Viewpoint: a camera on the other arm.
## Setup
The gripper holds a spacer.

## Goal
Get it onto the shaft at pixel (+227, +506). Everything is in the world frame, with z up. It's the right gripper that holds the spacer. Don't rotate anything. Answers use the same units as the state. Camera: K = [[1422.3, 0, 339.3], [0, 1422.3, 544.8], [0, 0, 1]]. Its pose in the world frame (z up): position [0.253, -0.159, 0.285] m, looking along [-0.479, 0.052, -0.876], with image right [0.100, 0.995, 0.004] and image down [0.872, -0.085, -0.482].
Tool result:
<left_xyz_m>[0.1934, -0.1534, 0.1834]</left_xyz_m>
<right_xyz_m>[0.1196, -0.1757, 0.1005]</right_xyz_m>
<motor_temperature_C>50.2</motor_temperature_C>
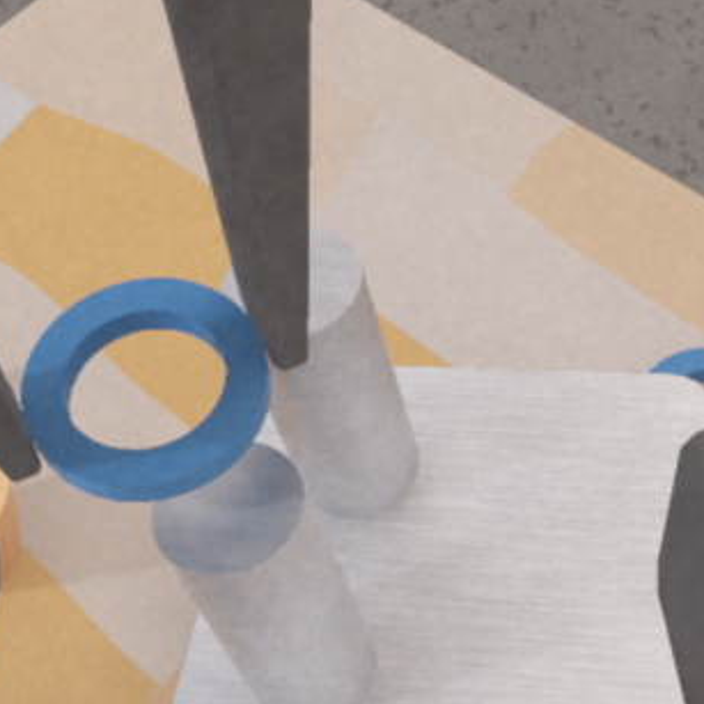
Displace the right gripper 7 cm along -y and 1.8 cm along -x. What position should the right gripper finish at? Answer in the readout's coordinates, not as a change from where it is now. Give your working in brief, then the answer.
Now at [0.1196, -0.1757, 0.1005]
Move by [-0.0180, -0.0700, 0.0000]
x: 0.1196 - 0.0180 = 0.1016
y: -0.1757 - 0.0700 = -0.2457
z: 0.1005 + 0.0000 = 0.1005
=> [0.1016, -0.2457, 0.1005]
